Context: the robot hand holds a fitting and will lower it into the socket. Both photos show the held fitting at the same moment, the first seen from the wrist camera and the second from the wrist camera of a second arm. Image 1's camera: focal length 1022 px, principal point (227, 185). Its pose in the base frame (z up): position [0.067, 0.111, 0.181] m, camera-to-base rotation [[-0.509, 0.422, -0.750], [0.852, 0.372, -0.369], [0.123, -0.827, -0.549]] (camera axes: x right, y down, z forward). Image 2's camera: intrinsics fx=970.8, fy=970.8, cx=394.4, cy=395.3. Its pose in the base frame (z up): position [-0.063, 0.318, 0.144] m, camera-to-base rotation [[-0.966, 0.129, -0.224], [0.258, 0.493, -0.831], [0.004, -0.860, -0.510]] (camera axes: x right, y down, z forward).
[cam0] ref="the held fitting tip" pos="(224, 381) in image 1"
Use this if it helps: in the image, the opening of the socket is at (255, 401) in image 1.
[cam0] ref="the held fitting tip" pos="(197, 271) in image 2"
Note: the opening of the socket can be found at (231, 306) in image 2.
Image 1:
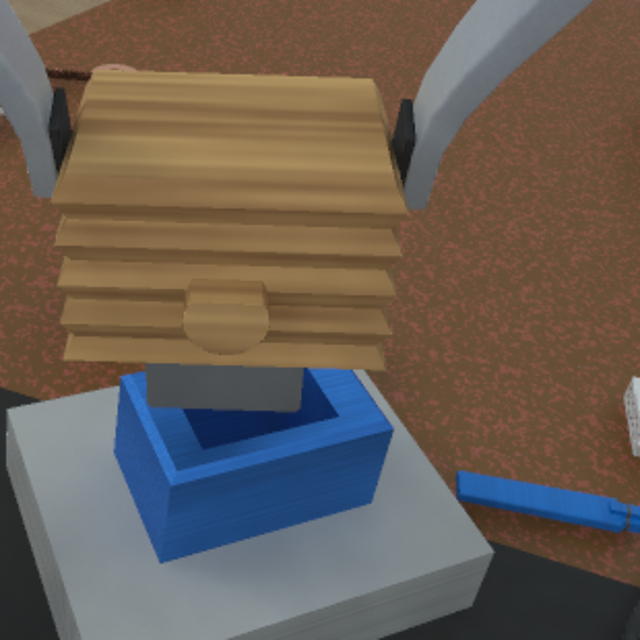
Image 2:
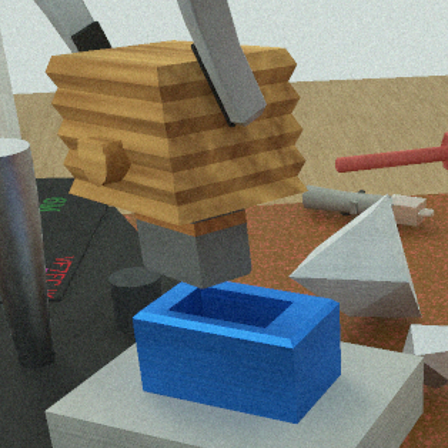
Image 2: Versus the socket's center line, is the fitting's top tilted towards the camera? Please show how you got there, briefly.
If it were straight, the fitting would be seen about 67° from end-on
It's seen about 73° from end-on
Its top leans 73 - 67 = 6° away from the camera, so its lower end points towards the camera
Answer: no
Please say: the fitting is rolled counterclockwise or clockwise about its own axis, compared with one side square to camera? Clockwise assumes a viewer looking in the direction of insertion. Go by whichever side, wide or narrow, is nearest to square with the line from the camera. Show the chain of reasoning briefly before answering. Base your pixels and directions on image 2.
Across its lower end, its midline runs from (173, 278) to (220, 264)
Square to the camera, that would run from (169, 274) to (225, 268)
So it's rolled about 32° counterclockwise
Answer: counterclockwise
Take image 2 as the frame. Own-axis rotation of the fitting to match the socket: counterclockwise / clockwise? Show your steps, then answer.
Across its lower end, its midline runs from (173, 278) to (220, 264)
Matched to the socket, that would run from (182, 280) to (211, 263)
So it's rolled about 24° clockwise
Answer: counterclockwise
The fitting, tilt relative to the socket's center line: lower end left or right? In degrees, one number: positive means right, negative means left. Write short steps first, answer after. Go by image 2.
Lower end at (197, 271)
50 mm back along its center line: (172, 96)
If it were straight, that would be at (178, 99)
The difference has a component of 6.5 px left
At about 3.77 px/mm, that's 6.5 / 3.77 = 1.7 mm
Its top leans asin(1.7 / 50) = 2° that way, so its lower end points right
Answer: 2
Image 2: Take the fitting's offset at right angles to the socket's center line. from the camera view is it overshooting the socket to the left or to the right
to the left
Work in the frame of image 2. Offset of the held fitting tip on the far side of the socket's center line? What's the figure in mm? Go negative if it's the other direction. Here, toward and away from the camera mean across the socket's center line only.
3.7
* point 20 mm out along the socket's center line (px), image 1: (268, 333)
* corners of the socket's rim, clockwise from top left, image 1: (170, 386), (301, 358), (339, 416), (202, 450)
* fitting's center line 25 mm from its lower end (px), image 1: (227, 286)
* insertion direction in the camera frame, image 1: [-0.12, 0.83, 0.55]
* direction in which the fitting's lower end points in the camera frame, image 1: [-0.03, 0.85, 0.53]
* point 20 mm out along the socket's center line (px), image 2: (225, 243)
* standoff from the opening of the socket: 10.3 mm
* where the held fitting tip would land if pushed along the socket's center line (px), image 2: (200, 303)
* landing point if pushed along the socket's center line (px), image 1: (218, 416)
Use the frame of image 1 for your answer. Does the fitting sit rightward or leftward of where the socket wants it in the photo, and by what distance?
Leftward, 7.3 mm
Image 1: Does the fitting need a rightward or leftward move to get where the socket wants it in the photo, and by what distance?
Rightward, 7.3 mm
